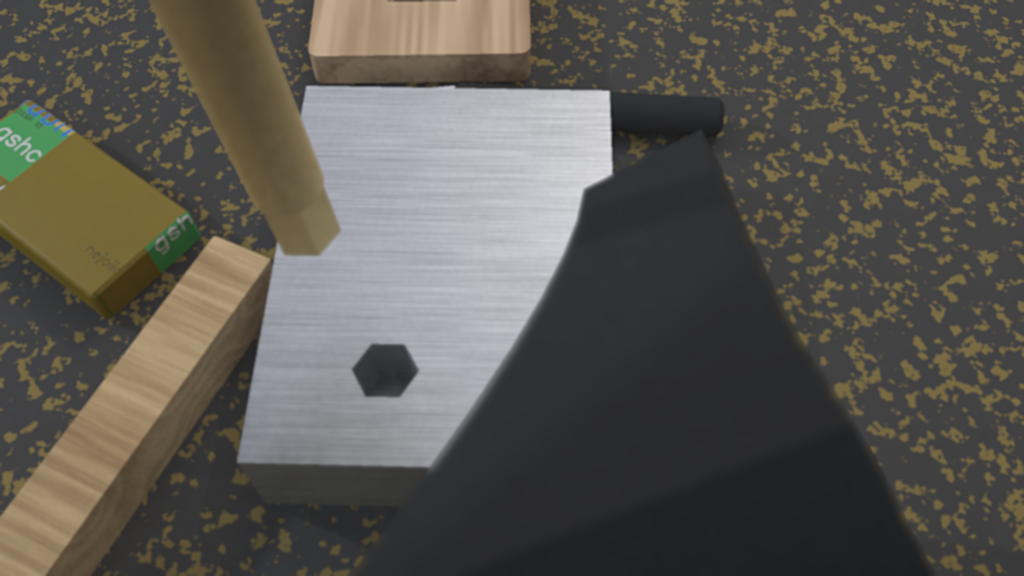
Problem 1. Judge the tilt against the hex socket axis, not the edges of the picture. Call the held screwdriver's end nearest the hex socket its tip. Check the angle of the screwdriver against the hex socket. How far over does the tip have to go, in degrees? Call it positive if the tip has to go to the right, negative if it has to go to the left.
-4°

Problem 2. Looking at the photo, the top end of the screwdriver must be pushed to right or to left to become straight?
right

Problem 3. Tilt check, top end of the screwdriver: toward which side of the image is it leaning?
Left

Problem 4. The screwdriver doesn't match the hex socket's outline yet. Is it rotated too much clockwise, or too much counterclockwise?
It's rotated too much clockwise.

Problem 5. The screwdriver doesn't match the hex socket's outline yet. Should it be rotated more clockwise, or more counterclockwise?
It should be rotated more counterclockwise.

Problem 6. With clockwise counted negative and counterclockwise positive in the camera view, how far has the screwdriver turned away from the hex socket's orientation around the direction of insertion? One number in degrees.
-2°

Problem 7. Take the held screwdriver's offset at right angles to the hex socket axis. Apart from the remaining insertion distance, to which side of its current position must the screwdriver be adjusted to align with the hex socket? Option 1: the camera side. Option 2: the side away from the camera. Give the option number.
1

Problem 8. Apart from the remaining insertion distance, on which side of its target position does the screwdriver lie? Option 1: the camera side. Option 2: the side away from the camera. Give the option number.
2

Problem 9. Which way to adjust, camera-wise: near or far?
Near.

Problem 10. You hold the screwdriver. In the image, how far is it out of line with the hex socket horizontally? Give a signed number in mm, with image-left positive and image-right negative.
+5 mm
